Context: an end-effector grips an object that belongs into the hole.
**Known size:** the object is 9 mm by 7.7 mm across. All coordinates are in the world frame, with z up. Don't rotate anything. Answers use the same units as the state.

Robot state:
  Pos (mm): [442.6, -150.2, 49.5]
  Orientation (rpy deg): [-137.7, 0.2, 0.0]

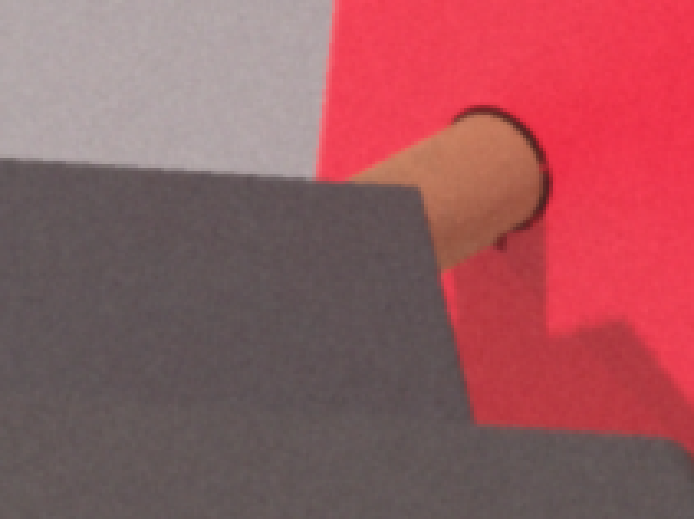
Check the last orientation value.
[-137.7, 0.2, 0.0]

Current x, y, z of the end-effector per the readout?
[442.6, -150.2, 49.5]

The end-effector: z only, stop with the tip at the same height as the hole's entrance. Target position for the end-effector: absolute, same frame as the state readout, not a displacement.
[442.6, -150.2, 49.3]
